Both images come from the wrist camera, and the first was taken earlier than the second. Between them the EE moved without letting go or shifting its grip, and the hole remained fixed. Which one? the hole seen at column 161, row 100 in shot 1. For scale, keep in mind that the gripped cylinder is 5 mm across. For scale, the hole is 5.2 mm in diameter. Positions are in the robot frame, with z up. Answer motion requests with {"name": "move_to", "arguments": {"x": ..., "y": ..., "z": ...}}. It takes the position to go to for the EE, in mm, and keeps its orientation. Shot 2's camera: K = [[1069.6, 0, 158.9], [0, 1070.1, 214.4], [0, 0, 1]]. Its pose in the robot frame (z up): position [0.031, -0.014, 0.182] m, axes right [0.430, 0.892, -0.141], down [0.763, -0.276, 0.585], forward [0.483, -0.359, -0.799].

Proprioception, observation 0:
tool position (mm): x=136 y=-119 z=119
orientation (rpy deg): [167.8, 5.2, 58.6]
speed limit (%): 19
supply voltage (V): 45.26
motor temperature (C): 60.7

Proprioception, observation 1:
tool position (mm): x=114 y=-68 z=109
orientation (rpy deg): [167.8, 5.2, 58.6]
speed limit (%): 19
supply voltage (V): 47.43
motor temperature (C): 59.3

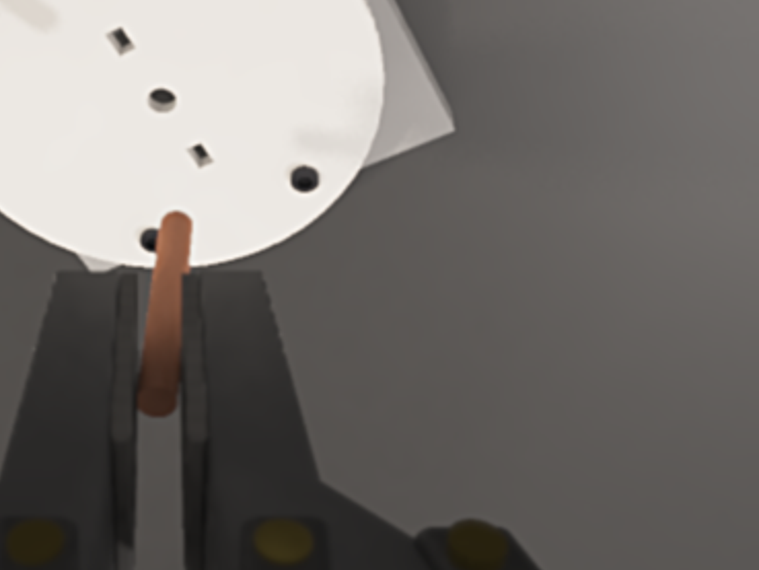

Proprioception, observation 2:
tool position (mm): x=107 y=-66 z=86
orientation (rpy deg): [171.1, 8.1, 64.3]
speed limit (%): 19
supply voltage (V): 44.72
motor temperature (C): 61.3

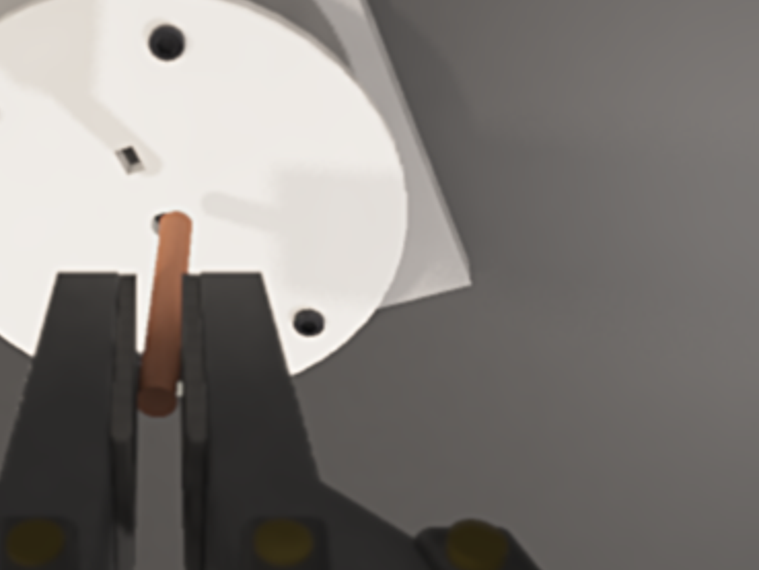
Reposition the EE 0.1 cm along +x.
{"name": "move_to", "arguments": {"x": 108, "y": -66, "z": 86}}
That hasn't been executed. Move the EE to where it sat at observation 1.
{"name": "move_to", "arguments": {"x": 114, "y": -68, "z": 109}}
